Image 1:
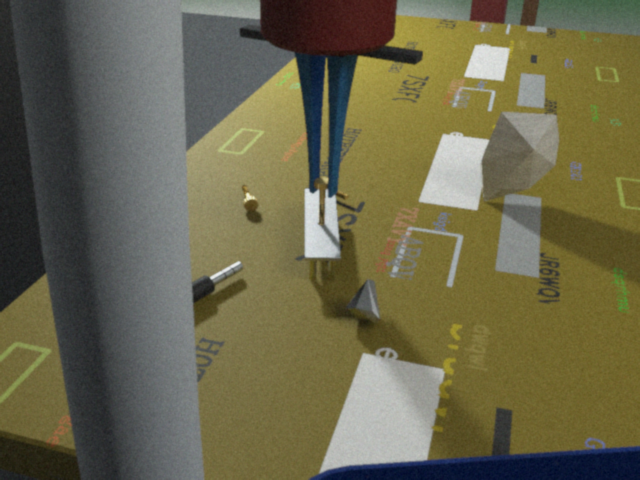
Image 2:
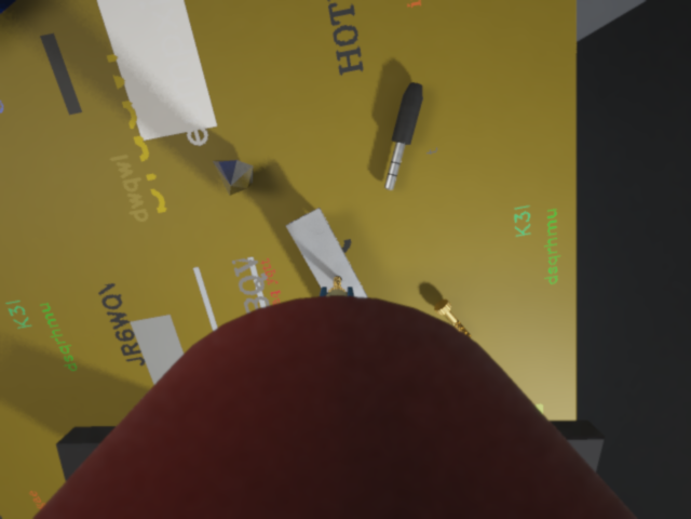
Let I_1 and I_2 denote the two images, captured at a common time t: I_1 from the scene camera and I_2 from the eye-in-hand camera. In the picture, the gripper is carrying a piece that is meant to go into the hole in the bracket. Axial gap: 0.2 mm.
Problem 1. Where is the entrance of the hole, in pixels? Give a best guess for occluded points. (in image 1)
x=320, y=223
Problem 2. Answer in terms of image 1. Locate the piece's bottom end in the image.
x=321, y=223
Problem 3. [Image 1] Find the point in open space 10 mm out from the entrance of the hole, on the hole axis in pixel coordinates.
x=321, y=211
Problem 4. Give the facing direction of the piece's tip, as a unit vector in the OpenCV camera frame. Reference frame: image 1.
[-0.02, 0.86, 0.51]
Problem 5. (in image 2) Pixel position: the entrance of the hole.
x=337, y=279
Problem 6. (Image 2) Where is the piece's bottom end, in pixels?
x=337, y=279
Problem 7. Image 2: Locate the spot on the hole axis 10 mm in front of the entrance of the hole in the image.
x=337, y=284
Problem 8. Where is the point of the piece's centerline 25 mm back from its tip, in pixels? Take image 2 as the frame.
x=337, y=293
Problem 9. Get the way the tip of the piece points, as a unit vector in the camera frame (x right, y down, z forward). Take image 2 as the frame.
[-0.03, -0.24, 0.97]
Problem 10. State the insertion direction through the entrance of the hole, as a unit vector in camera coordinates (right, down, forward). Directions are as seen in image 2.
[-0.03, -0.24, 0.97]
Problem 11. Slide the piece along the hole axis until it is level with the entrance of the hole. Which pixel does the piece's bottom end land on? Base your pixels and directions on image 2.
x=337, y=279
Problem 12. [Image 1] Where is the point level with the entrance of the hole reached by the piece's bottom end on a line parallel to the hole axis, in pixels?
x=321, y=223
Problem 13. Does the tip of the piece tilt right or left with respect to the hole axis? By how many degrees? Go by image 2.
0.0°
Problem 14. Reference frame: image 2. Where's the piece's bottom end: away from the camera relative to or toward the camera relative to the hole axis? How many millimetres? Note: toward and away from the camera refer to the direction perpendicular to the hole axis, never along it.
away, 0.3 mm
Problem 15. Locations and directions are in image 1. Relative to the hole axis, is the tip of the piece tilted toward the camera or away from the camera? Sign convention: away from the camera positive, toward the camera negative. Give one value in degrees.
0.0
